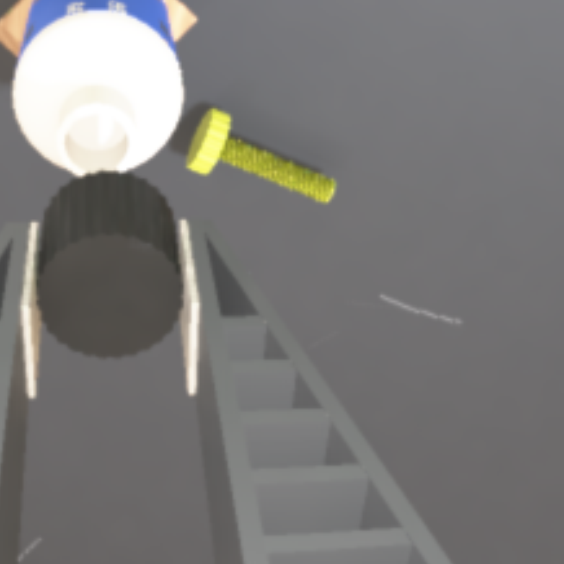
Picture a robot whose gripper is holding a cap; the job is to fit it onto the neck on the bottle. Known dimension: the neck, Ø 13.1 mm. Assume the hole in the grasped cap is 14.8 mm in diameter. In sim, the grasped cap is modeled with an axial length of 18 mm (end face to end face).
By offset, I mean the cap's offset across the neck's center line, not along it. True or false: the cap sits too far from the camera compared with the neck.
True
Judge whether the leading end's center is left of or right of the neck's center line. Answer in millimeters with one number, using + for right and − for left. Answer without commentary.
1.7
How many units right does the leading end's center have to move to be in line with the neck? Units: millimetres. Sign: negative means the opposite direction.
-1.7
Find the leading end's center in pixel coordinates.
(108, 229)
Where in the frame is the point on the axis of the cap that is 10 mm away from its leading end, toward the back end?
(109, 265)
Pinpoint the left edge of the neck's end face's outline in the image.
(56, 143)
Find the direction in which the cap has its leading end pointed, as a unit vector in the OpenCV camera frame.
[-0.06, -0.49, 0.87]
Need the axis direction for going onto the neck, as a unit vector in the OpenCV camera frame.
[-0.06, -0.49, 0.87]
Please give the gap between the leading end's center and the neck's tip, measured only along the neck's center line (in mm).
24.2
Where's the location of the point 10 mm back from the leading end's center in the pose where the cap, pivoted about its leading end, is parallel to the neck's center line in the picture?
(109, 265)
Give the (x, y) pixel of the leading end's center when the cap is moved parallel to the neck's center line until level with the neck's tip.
(107, 157)
